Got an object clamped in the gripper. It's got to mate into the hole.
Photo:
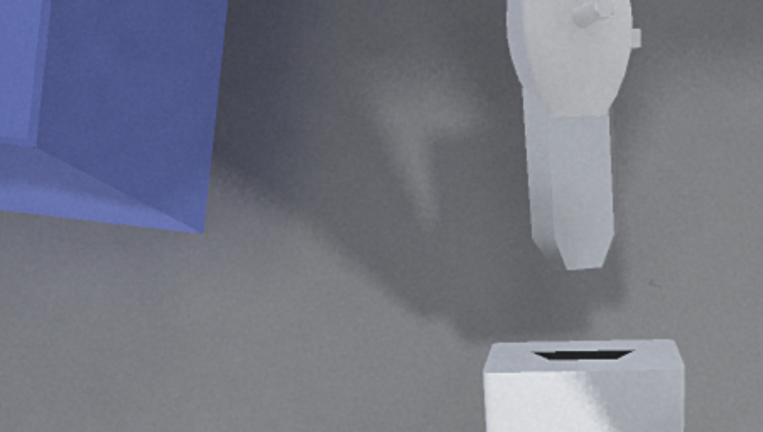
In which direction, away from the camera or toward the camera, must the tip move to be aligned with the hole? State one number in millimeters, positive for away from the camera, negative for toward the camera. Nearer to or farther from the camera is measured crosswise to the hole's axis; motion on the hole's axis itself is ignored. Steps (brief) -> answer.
Tip at (582, 268), hole at (583, 355)
Gap along the axis ≈ 9.4 mm
Pushed straight in, it lands at (583, 354)
Its miss has a component of 0.5 px away from the camera
Scale that way ≈ 2.35 px/mm
Offset = 0.5 / 2.35 = 0.2 mm
Final answer: -0.2
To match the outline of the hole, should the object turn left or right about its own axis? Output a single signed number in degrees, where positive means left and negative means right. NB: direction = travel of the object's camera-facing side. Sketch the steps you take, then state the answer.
Across its tip, its midline runs from (557, 270) to (605, 265)
Matched to the hole, that would run from (556, 269) to (607, 266)
So it's rolled about 20° right
Final answer: 20
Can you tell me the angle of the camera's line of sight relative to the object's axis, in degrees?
83°
